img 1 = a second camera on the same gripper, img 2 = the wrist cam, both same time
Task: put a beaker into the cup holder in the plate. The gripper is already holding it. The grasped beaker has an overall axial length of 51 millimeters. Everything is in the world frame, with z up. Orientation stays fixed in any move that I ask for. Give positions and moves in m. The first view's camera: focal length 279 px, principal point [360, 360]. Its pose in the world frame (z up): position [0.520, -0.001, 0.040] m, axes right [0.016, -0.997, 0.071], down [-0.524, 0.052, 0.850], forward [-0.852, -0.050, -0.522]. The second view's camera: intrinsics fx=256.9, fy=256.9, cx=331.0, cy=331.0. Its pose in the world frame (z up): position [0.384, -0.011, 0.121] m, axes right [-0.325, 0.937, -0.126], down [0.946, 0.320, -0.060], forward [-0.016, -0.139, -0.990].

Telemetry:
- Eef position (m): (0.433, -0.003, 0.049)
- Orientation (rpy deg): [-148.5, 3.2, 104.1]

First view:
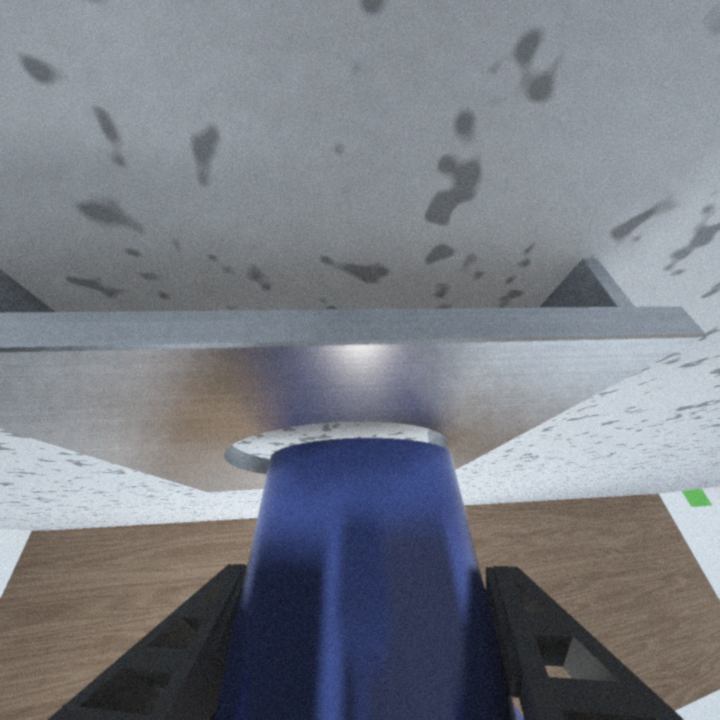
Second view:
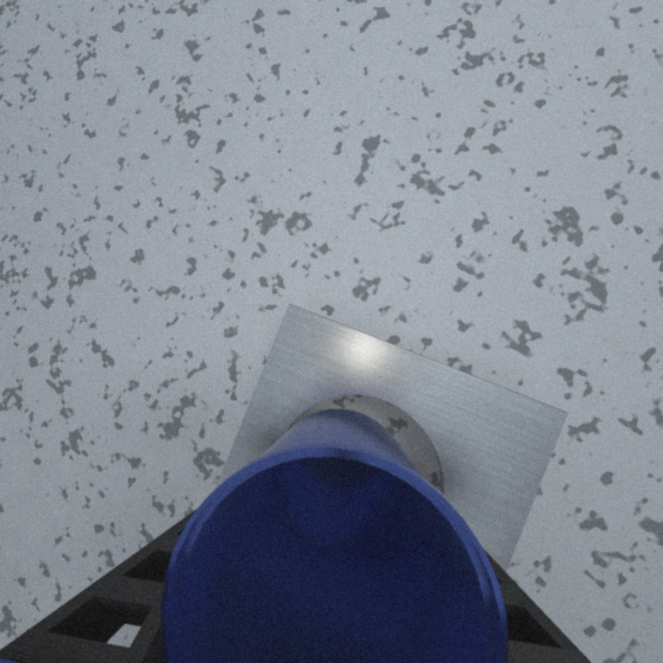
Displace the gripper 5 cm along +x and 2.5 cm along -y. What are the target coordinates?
(0.483, -0.028, 0.049)
